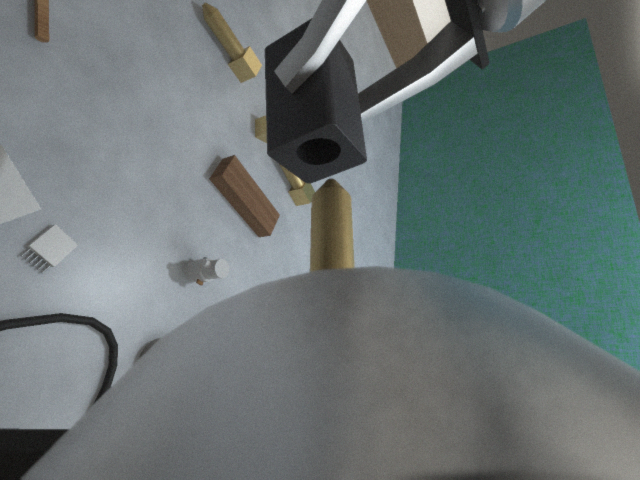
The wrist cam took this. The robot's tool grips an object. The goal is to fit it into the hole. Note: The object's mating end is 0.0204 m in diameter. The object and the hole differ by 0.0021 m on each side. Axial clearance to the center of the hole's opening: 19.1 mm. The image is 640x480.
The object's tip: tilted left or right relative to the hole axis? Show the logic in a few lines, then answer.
Tip at [331, 181]
50 mm back along its center line: [332, 265]
If it were straight, that would be at [339, 272]
The difference has a component of 7.0 px left
At about 2.13 px/mm, that's 7.0 / 2.13 = 3.3 mm
Its tail end leans asin(3.3 / 50) = 4° that way, so its tip points right
=> Right
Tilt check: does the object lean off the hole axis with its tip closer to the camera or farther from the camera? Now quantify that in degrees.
Farther, 11 degrees
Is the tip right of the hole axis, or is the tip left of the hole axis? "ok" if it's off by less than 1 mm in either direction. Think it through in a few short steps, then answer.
Tip at [331, 181], hole at [318, 152]
Gap along the axis ≈ 19.1 mm
Pushed straight in, it lands at [328, 151]
Its miss has a component of 9.7 px right
Scale that way ≈ 1.83 px/mm
Offset = 9.7 / 1.83 = 5.3 mm
=> Right
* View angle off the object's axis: 49 degrees
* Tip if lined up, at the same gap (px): [321, 182]
